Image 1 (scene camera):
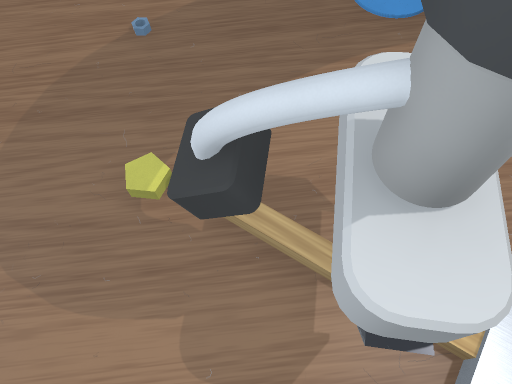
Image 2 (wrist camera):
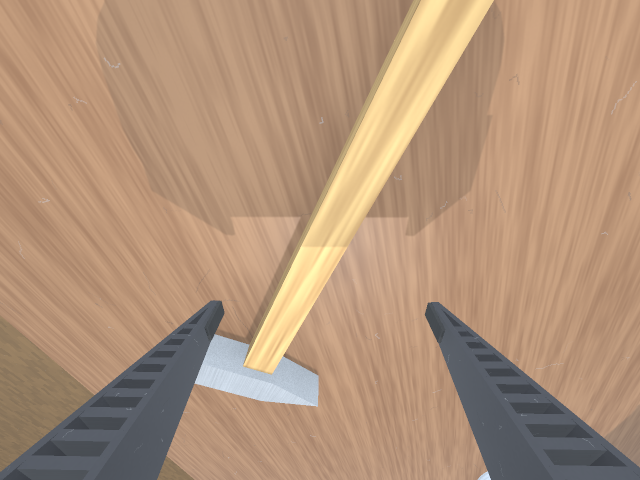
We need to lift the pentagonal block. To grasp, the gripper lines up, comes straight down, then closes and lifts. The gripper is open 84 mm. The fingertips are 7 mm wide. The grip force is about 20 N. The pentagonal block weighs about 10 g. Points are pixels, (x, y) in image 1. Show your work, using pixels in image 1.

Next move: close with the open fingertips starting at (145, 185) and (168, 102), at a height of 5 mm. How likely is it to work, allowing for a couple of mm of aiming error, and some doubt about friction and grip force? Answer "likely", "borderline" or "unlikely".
Way in: a finger hits the pentagonal block at (138, 181).
Answer: unlikely
